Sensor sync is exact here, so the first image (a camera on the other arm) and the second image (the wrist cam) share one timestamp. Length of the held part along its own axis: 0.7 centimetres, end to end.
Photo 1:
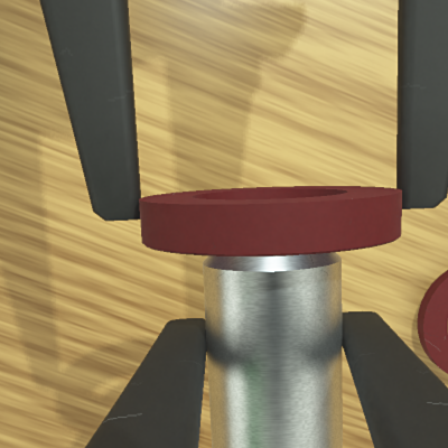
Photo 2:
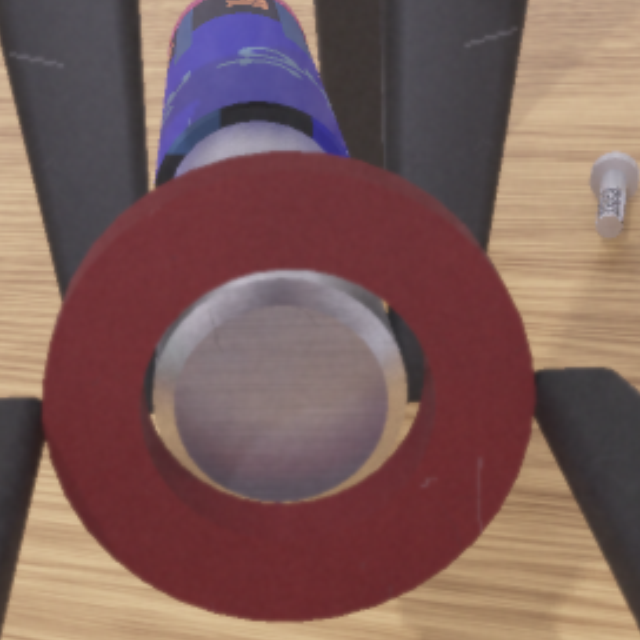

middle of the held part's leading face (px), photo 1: (270, 237)
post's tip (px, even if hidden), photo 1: (271, 248)
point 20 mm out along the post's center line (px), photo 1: (267, 116)
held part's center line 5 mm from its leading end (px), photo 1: (269, 204)
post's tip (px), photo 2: (280, 406)
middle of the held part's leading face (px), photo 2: (283, 378)
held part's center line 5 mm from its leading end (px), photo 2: (286, 402)
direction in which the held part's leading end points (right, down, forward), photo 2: [0.02, -0.36, 0.93]
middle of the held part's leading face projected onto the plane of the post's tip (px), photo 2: (282, 368)
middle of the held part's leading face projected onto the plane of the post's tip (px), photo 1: (270, 251)

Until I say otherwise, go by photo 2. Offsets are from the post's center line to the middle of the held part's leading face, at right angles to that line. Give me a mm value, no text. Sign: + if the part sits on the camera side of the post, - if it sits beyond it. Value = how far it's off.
3.5

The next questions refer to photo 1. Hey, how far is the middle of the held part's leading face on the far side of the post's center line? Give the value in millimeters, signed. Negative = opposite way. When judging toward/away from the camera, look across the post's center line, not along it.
-3.5

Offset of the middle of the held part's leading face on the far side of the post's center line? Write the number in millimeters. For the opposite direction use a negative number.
-3.5

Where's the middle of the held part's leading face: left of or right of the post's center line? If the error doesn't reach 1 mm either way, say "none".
none
